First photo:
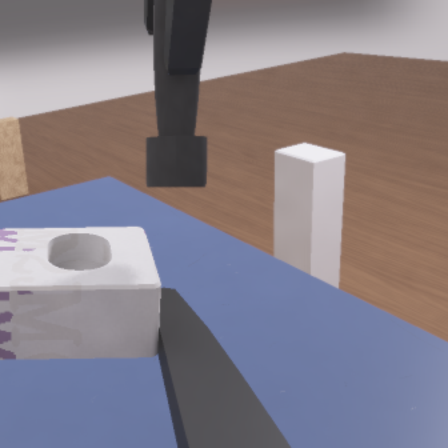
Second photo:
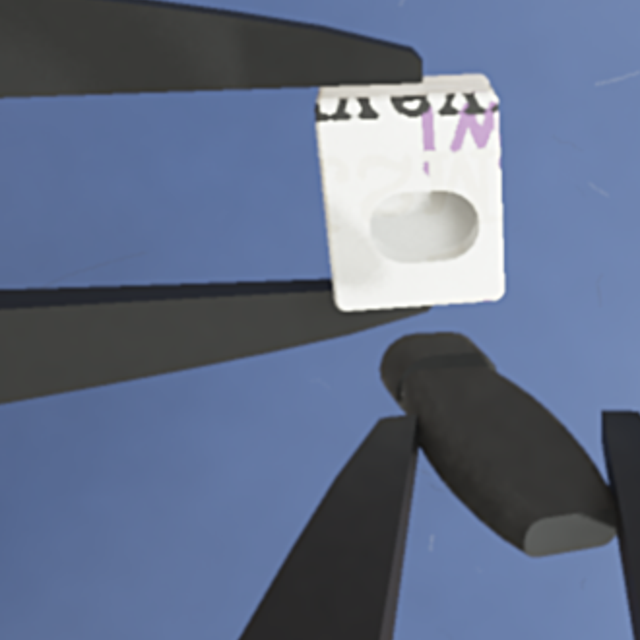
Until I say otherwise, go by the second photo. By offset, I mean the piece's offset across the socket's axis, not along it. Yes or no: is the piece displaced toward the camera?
No
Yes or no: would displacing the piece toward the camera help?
Yes
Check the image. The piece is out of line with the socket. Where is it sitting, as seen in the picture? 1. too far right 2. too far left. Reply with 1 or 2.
2
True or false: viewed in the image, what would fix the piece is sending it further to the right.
True
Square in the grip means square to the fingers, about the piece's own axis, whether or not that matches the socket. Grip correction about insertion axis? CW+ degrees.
-10°
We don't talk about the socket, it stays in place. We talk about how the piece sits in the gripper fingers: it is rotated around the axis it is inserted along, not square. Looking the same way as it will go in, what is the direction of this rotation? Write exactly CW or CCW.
CW
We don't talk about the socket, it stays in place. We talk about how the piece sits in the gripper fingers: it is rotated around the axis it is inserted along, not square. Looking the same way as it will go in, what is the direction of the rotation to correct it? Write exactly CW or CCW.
CCW
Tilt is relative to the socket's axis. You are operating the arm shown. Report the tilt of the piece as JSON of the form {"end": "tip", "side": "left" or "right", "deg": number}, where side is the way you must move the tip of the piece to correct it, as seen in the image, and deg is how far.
{"end": "tip", "side": "right", "deg": 18}
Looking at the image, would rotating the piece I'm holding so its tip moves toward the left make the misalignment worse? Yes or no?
Yes
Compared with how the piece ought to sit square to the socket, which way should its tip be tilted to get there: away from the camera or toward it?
Away from the camera
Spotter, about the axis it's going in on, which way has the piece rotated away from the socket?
Clockwise
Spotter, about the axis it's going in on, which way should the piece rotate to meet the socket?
Counterclockwise
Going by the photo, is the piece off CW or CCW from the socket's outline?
It's off 10° CW.
